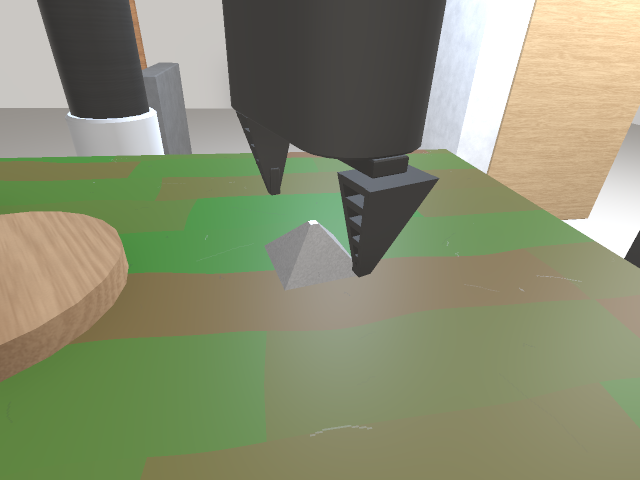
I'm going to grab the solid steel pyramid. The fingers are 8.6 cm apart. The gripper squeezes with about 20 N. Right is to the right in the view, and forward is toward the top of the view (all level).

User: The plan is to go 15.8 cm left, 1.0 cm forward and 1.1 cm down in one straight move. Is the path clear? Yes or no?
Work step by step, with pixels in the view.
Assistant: Path of the gripper's tip: (309, 225) to (18, 226)
Height above the table: 2.0 cm to 0.9 cm
After 10.5 cm, a finger hits the paddle at (112, 267).
Answer: No
